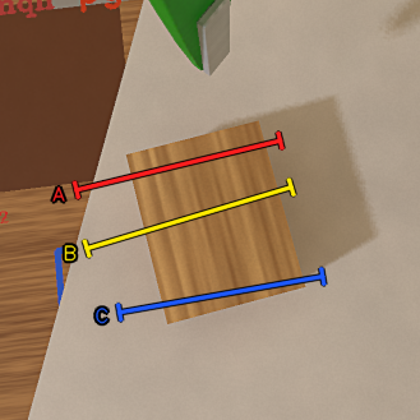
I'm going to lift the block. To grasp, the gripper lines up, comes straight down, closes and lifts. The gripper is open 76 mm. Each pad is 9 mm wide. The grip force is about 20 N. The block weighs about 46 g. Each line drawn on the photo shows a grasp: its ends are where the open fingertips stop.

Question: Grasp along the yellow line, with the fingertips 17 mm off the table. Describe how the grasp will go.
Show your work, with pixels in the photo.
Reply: Open fingertips: (86, 248) and (291, 187)
Way in: clear.
The fingers overlap it by 12 mm from their tips.
Width at the pads: 46 mm
Once gripped, the pads press on it head-on.
Weight: about 46 g
Center of mass: (215, 224), 5 mm horizontally from the middle of where it's gripped
The pads can hold that.
Answer: It's held firmly, and lifts cleanly.
